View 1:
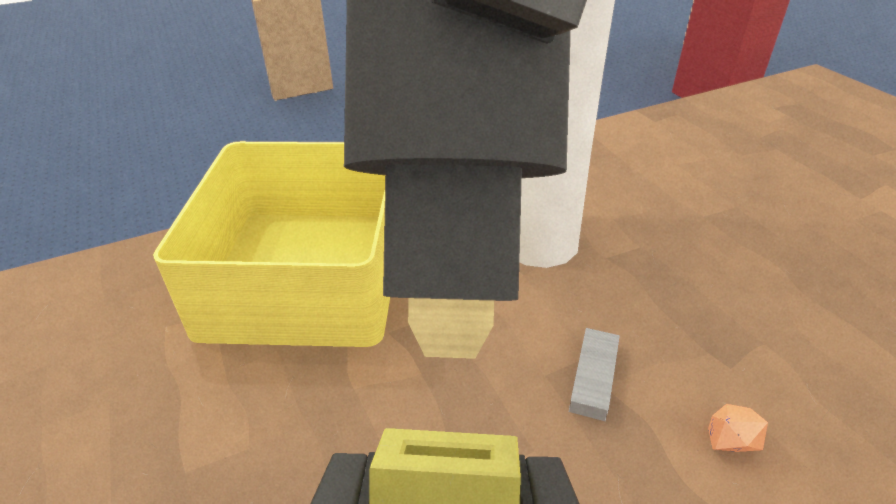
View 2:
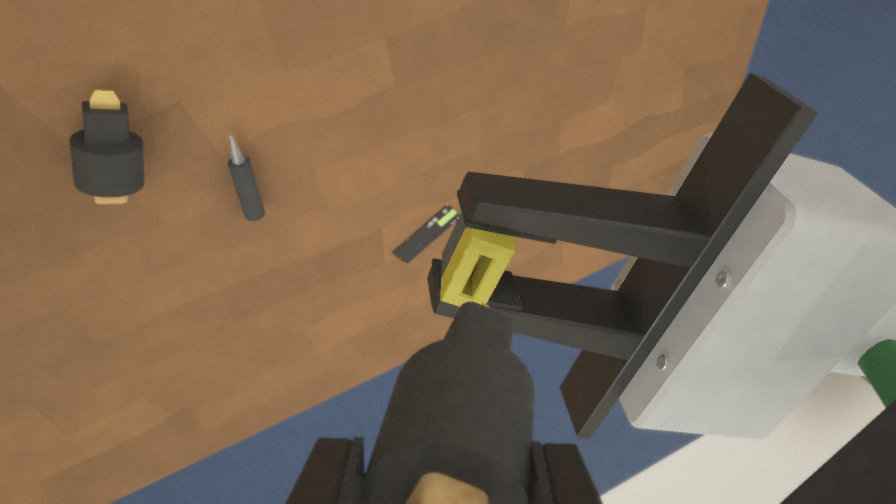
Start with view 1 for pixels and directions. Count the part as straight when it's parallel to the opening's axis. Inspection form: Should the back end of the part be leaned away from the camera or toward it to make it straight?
The back end should be leaned 9° toward the camera.
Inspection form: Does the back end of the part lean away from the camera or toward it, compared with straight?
The back end leans 9° away from the camera.
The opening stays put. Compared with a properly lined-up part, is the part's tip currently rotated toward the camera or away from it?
The tip is rotated 9° toward the camera.
